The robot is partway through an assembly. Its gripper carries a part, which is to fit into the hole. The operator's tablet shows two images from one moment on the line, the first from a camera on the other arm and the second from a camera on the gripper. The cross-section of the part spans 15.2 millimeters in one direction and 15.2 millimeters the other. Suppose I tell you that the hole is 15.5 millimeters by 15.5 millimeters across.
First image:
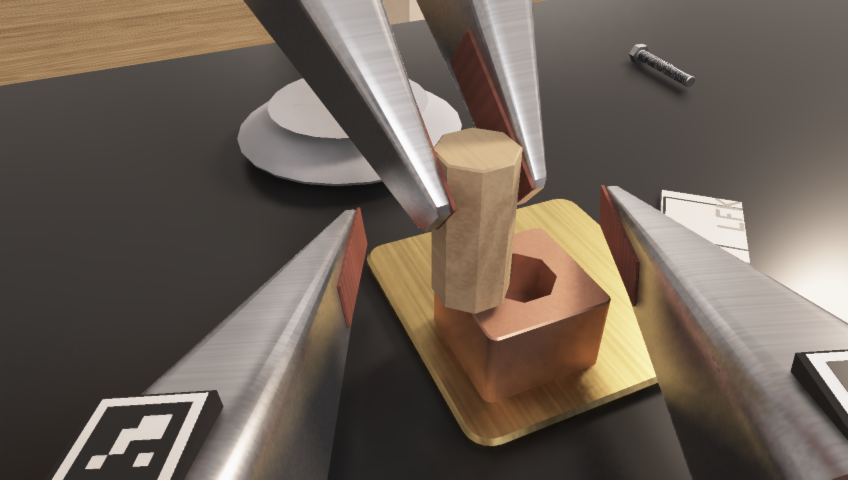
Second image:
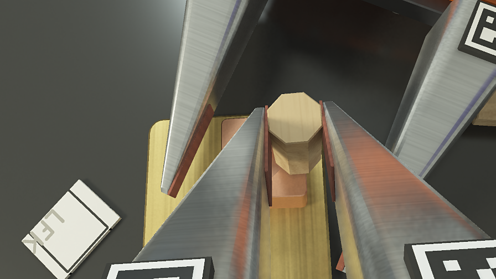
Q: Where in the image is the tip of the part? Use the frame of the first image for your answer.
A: x=470, y=287

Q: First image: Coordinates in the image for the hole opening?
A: x=519, y=276

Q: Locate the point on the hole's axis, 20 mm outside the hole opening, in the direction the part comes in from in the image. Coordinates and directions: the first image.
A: x=527, y=201

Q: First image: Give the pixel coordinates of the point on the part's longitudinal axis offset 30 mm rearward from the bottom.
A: x=476, y=165

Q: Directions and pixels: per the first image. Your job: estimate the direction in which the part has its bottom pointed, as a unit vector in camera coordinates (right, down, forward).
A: [0.01, 0.80, 0.60]

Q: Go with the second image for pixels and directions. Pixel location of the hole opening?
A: x=262, y=155

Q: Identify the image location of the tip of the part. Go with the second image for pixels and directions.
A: x=297, y=152

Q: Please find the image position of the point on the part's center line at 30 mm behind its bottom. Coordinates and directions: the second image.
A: x=295, y=122

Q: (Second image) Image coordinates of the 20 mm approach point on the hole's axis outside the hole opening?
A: x=257, y=137

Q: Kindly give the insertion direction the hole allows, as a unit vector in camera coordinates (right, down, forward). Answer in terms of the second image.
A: [0.11, 0.32, 0.94]

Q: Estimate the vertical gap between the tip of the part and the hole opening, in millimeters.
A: 1.2 mm

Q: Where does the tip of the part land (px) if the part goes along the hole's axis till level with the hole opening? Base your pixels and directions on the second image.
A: x=297, y=153

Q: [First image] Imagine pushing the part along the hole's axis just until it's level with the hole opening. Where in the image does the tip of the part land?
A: x=470, y=292

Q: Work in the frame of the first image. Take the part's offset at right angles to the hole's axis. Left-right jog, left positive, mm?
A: -10.2 mm

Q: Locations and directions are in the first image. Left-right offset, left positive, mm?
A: 10.2 mm

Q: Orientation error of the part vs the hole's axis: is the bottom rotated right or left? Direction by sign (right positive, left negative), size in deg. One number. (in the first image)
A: 0

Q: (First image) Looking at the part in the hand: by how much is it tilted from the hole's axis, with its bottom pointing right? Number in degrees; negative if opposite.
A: 0

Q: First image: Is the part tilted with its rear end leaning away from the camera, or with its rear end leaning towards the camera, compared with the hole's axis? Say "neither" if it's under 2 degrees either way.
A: neither

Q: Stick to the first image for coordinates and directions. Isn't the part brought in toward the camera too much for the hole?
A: Yes

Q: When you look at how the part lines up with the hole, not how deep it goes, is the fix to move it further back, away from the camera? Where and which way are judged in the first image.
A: Yes
